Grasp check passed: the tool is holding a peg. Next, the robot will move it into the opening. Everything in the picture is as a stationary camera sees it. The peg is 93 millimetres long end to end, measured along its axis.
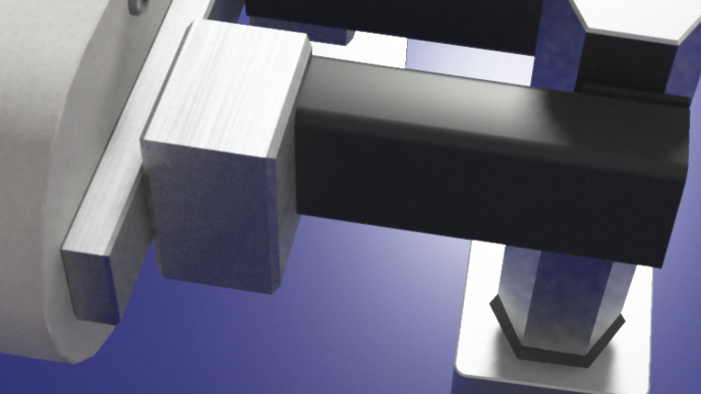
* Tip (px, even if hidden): [559, 303]
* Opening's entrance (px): [557, 312]
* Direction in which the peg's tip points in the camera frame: [-0.04, 0.52, 0.85]
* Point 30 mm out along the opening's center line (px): [577, 218]
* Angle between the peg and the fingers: 90.4°
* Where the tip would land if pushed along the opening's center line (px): [556, 314]
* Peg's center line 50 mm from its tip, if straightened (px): [596, 130]
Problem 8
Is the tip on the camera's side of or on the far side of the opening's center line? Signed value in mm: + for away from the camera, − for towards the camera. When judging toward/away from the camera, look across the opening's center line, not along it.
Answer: -0.4
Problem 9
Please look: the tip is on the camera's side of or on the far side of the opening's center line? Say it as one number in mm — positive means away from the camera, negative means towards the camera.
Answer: -0.4
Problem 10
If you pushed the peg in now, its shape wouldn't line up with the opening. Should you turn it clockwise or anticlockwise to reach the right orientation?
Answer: Turn it anticlockwise.
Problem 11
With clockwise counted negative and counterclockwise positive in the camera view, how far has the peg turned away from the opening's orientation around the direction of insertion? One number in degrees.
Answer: -1.7°
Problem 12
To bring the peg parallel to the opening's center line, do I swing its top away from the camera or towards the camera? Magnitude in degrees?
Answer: Away, 5.9°
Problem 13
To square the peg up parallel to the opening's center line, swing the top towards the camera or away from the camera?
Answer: Away
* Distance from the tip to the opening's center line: 0.4 mm
